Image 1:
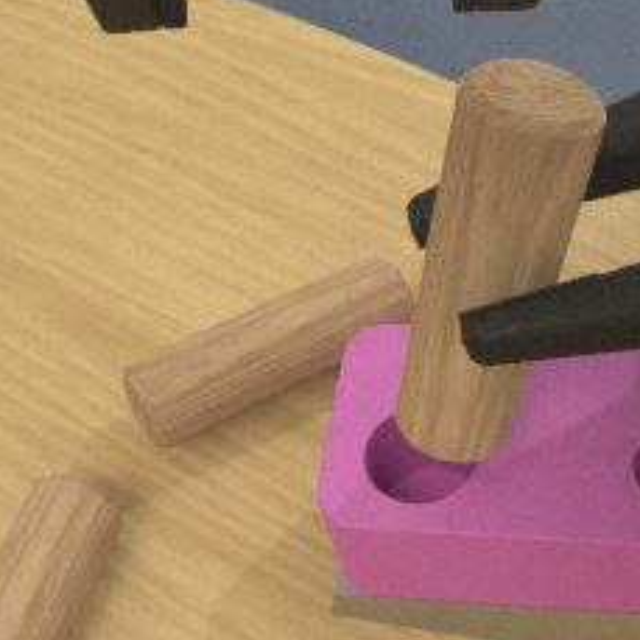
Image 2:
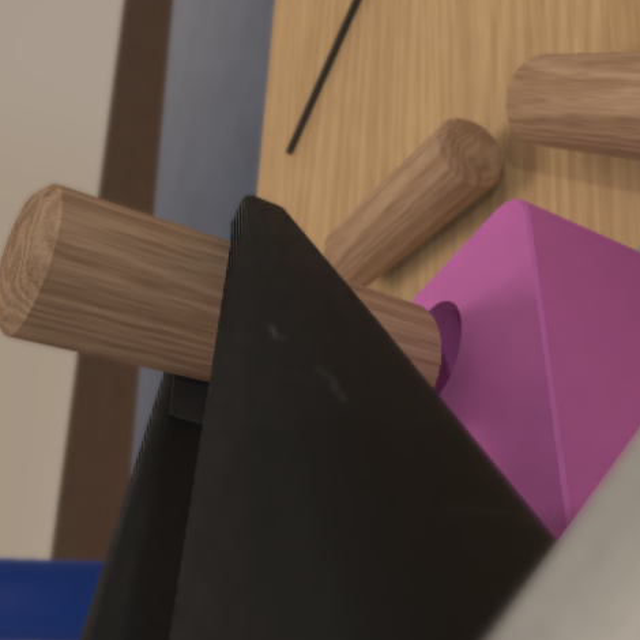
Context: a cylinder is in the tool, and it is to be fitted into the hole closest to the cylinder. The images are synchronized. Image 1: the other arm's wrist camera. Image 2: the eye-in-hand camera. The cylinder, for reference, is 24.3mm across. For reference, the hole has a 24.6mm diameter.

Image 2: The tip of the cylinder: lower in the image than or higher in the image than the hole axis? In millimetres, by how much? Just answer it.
lower, 3.4 mm
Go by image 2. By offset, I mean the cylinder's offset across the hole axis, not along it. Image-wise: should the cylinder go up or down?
Up
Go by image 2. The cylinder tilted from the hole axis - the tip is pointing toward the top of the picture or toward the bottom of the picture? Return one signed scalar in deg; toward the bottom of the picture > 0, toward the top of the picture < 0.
-3
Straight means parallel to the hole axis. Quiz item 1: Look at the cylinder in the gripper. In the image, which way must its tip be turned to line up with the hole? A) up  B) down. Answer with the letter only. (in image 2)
B
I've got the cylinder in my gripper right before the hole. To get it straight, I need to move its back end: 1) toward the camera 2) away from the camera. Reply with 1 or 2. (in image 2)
2
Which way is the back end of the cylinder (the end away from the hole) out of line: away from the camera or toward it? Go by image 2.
Toward it
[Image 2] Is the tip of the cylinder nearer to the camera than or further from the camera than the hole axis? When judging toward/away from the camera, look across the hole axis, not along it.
nearer
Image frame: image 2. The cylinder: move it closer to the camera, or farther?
Farther
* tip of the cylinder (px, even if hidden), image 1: (451, 424)
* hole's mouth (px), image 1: (420, 454)
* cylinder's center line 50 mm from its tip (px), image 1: (500, 231)
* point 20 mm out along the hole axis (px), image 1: (410, 399)
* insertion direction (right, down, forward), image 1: [0.13, 0.47, 0.87]
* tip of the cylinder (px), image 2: (406, 363)
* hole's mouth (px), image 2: (430, 354)
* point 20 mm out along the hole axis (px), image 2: (346, 323)
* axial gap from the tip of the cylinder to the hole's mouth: 7.5 mm
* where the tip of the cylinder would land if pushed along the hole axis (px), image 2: (437, 375)
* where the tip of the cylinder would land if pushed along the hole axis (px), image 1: (454, 444)
